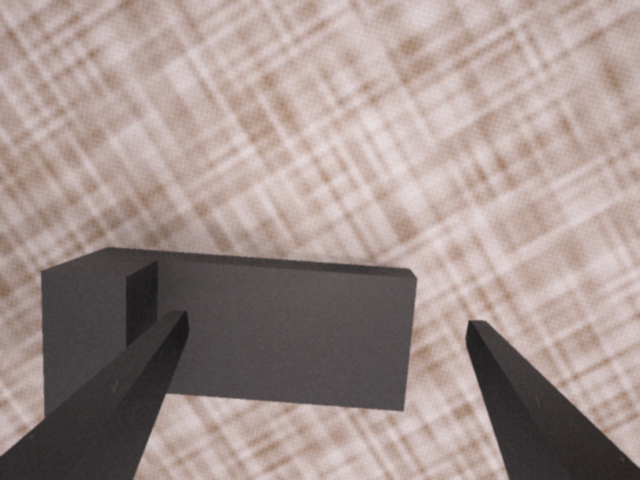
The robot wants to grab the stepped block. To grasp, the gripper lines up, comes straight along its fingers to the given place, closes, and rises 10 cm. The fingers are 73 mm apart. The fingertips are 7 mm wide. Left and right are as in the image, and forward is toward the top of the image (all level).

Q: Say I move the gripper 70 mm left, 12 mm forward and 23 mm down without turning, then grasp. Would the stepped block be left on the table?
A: No.
